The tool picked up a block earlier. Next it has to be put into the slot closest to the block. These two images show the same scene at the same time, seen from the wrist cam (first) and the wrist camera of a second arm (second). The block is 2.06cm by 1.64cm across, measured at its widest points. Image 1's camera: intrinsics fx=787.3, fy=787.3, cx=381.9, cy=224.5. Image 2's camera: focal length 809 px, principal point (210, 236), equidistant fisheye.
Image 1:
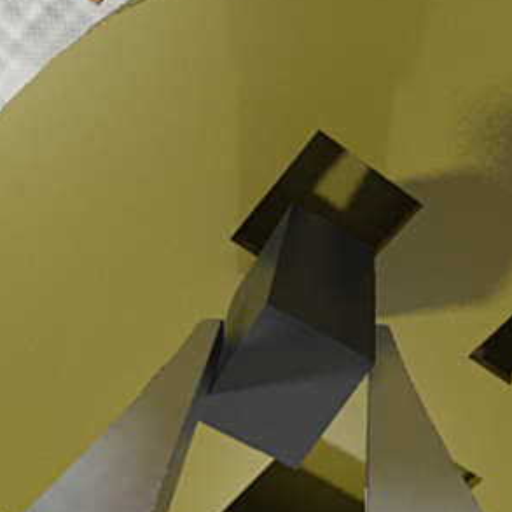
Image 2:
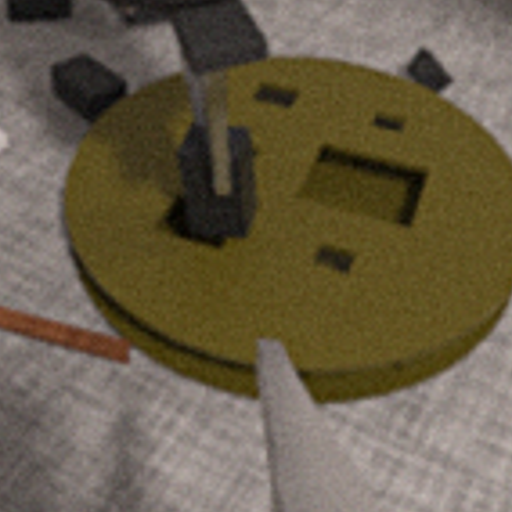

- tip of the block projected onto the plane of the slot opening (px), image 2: (224, 222)
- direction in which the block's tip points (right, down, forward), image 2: [0.11, 0.70, 0.70]
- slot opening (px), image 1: (325, 222)
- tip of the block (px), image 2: (225, 219)
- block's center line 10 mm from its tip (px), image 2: (222, 198)
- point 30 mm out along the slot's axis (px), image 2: (197, 154)
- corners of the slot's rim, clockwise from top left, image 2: (177, 192), (243, 210), (220, 250), (152, 230)
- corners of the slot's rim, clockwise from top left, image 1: (319, 129), (423, 205), (331, 304), (229, 239)
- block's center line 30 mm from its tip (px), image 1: (286, 364)
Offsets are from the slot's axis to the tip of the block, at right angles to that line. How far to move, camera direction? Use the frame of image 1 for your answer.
9.4 mm toward the camera.
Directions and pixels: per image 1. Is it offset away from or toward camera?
Away
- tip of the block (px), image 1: (303, 271)
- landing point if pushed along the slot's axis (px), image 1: (304, 266)
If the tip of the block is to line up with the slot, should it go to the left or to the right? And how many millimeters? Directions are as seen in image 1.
right, 2.4 mm
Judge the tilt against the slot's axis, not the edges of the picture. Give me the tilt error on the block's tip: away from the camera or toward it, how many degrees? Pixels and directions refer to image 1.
Away from the camera, 6.6°
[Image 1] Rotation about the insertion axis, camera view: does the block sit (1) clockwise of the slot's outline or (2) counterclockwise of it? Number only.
2
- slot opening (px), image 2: (198, 220)
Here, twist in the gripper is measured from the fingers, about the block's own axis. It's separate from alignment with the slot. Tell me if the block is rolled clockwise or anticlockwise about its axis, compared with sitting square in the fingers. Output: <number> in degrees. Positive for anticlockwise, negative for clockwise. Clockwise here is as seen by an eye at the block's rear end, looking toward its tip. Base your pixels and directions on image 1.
-30.0
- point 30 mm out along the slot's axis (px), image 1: (311, 327)
